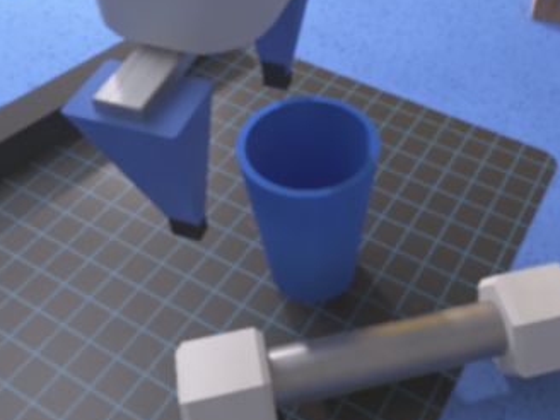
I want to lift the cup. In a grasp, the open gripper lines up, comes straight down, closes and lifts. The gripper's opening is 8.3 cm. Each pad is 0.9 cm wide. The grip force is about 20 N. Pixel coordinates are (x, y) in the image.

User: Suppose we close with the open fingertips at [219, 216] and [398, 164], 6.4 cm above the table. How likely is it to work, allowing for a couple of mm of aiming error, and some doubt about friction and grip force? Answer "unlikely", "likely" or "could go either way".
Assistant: likely
